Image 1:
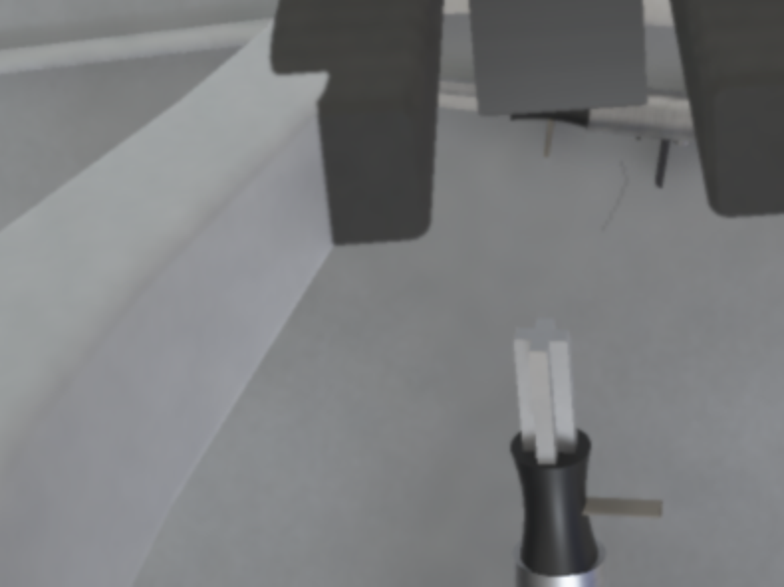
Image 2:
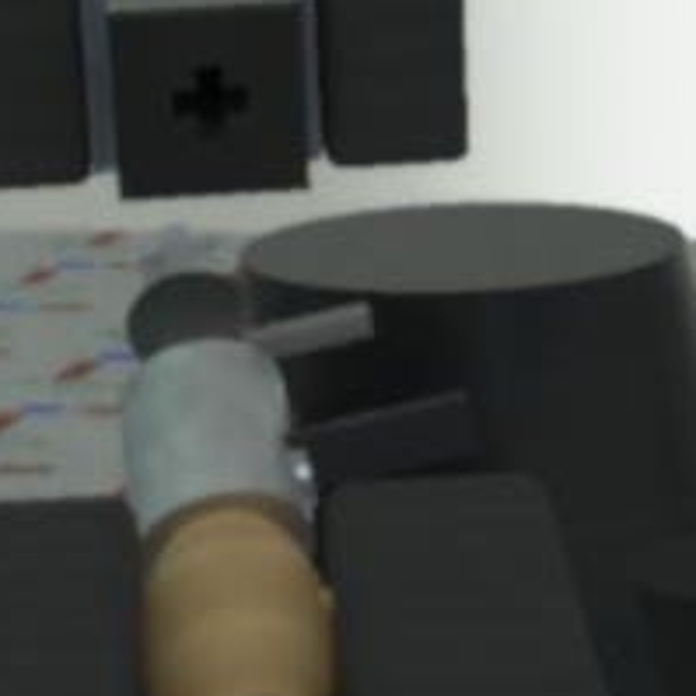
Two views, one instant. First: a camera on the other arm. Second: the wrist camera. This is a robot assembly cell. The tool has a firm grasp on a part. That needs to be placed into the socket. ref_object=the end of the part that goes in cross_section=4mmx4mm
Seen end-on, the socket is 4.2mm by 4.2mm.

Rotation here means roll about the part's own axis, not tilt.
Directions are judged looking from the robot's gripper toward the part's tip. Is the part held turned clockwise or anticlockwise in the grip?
anticlockwise
